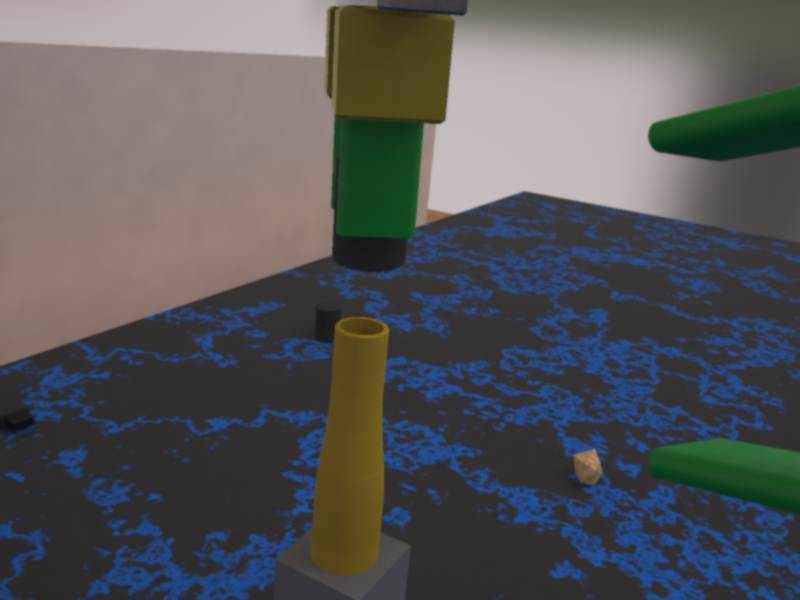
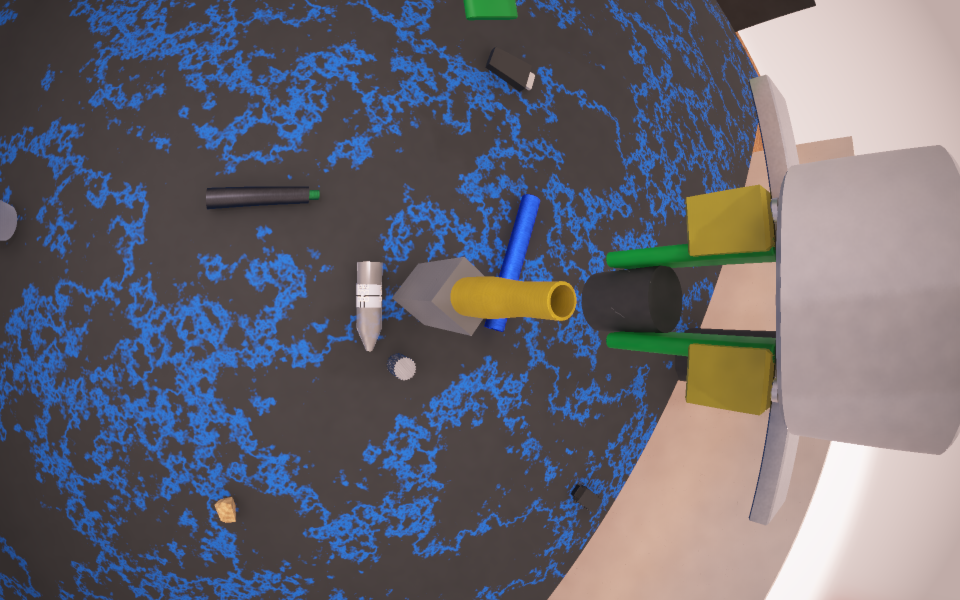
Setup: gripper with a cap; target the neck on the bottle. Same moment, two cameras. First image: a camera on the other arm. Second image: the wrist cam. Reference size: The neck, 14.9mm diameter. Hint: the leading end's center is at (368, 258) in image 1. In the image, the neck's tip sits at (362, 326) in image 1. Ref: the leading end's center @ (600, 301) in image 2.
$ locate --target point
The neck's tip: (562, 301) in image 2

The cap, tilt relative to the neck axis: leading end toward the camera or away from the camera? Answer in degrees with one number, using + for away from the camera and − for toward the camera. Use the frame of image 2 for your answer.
-1
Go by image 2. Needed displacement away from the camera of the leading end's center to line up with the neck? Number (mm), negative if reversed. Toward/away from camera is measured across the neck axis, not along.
0
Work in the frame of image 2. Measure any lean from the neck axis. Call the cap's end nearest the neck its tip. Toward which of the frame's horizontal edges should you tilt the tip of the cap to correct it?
Toward the top edge
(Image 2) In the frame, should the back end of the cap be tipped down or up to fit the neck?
down
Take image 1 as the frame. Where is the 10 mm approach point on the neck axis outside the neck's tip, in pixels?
(364, 292)
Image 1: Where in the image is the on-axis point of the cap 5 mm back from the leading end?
(369, 241)
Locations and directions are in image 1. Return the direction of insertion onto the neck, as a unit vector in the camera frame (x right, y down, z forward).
[-0.09, 0.94, 0.33]
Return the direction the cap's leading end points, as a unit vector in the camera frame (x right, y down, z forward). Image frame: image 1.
[-0.08, 0.91, 0.40]
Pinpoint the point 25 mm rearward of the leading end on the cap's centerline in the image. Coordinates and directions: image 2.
(663, 299)
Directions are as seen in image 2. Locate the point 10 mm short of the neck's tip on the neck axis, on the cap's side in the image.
(581, 302)
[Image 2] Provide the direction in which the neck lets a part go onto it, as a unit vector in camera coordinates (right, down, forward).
[-0.50, -0.03, 0.87]
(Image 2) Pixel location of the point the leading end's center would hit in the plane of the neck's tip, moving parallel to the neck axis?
(562, 300)
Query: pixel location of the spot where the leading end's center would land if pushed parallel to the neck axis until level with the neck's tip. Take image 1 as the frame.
(363, 327)
